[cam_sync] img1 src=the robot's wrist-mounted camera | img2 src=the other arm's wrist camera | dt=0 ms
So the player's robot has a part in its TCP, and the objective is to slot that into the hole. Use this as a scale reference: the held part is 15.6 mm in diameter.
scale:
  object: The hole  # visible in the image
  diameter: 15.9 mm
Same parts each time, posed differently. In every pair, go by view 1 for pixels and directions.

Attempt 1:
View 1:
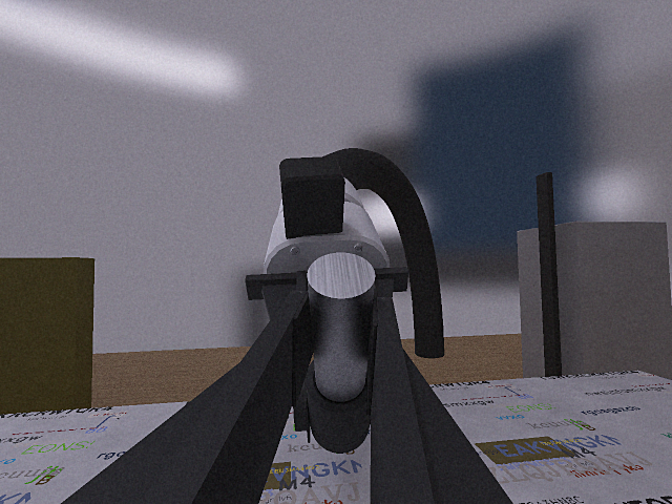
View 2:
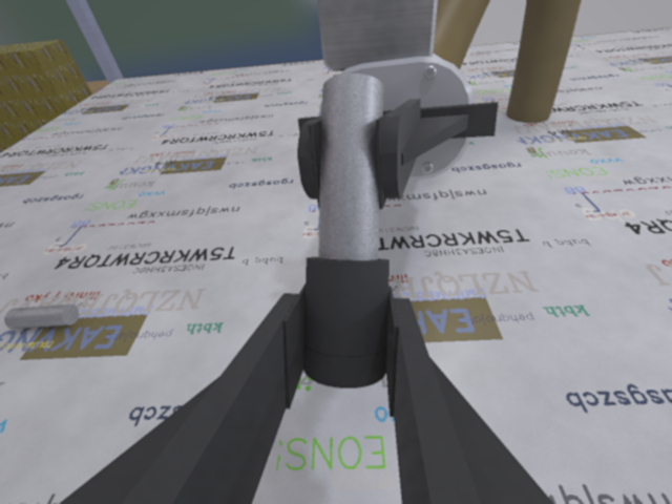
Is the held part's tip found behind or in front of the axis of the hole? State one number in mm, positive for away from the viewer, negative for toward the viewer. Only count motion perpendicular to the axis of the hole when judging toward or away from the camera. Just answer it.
0.0
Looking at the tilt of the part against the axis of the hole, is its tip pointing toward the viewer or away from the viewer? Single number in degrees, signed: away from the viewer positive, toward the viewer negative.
0
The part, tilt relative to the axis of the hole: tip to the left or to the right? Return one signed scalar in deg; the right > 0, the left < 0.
0
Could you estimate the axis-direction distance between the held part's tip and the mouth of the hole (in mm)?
0.2

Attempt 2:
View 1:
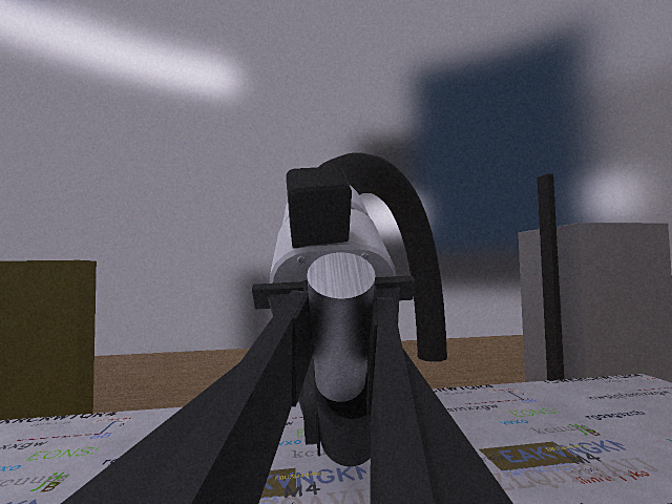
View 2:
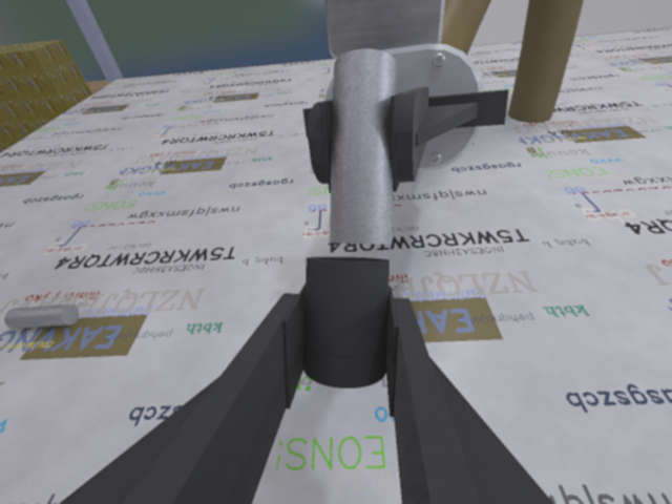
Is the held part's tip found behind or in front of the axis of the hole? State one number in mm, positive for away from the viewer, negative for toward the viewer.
2.4
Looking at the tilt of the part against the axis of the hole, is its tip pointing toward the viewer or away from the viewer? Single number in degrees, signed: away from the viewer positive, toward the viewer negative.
0
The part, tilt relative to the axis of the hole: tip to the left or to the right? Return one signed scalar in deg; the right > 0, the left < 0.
0
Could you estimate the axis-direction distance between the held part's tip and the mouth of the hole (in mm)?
4.2

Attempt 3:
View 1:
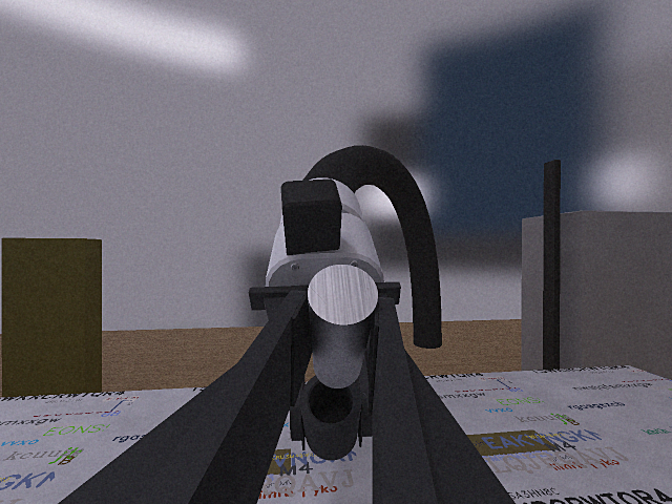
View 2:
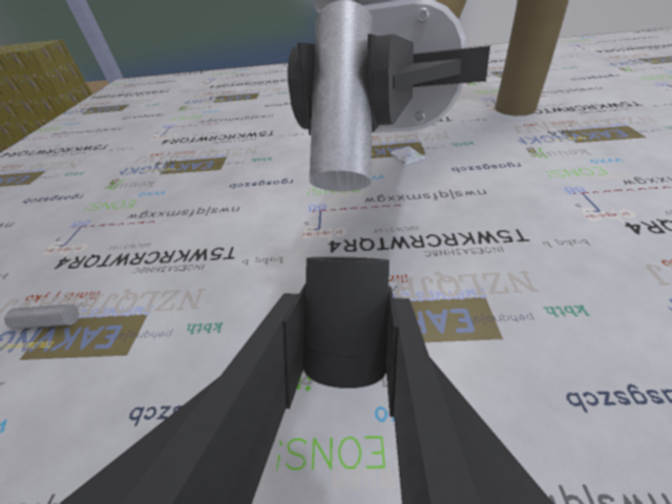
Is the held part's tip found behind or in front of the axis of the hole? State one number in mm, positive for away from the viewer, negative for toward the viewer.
2.9
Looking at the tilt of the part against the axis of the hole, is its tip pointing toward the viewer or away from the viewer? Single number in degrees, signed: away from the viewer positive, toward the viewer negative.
9
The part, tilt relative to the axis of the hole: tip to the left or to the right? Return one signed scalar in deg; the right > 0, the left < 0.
-1
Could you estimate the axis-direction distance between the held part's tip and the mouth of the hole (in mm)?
19.5

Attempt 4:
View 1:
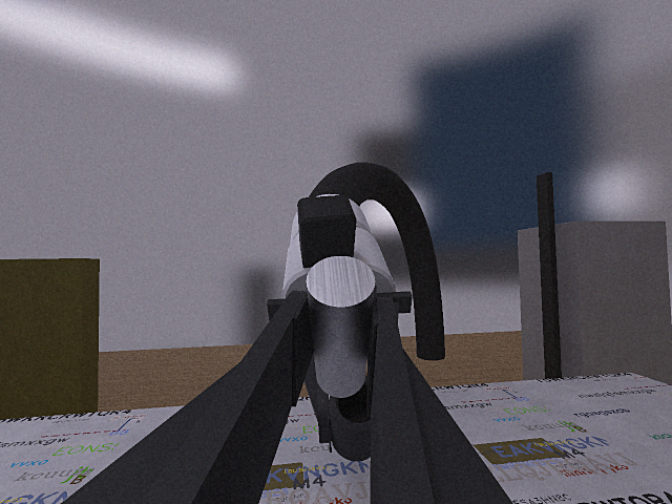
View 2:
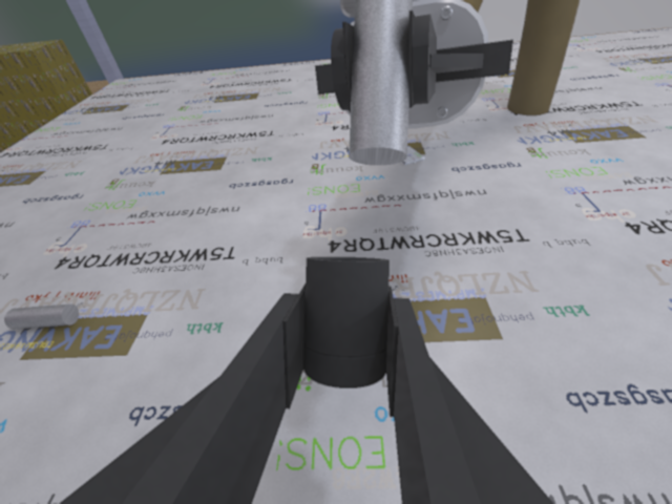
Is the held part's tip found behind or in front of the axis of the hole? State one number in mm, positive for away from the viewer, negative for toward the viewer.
-5.2
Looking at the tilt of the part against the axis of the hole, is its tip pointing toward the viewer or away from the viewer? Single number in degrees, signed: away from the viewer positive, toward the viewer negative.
3
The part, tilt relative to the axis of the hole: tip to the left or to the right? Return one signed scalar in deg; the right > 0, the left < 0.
0
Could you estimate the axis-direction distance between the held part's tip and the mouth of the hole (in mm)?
27.4

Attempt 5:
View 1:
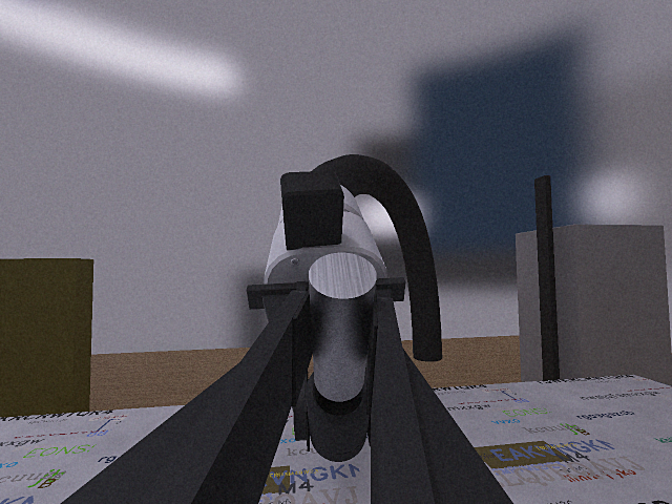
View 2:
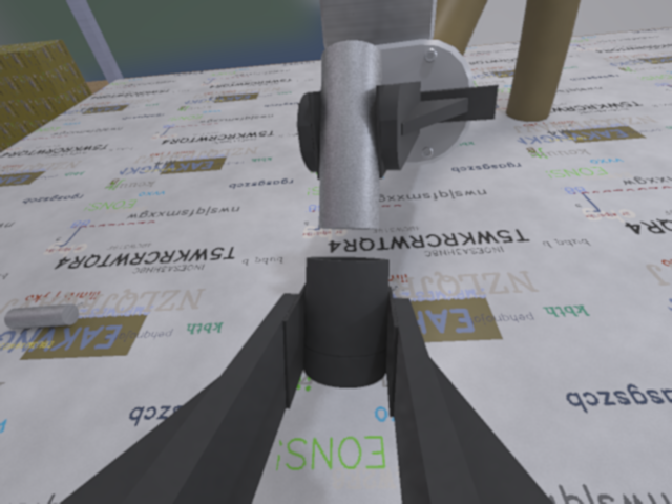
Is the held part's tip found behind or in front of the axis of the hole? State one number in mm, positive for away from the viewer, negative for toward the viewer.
-0.1
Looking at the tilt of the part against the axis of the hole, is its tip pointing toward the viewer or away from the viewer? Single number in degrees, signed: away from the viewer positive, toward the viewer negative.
0
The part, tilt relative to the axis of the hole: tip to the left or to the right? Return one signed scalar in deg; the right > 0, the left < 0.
0
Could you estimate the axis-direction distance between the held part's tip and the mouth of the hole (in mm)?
7.9

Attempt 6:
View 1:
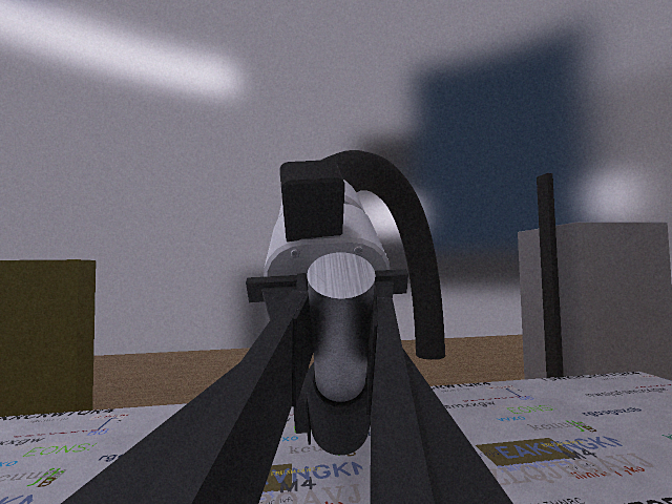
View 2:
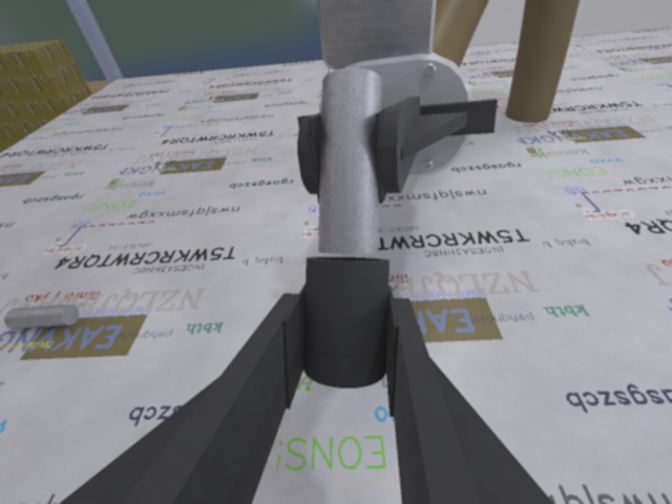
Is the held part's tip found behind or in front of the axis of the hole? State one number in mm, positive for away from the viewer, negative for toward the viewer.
0.0
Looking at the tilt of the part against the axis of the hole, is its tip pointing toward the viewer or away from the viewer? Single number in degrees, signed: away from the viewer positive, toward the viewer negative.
0
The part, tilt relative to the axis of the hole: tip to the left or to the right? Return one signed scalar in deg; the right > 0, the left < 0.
0
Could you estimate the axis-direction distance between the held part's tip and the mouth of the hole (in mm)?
1.6
